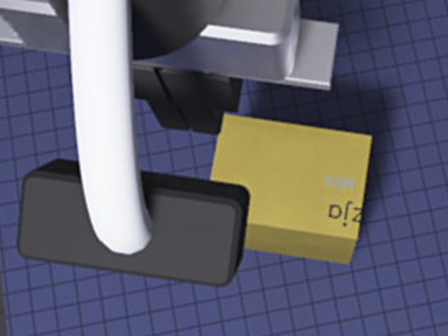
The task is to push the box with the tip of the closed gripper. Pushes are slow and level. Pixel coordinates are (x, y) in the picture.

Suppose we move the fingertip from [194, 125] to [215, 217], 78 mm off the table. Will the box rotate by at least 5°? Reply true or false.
true
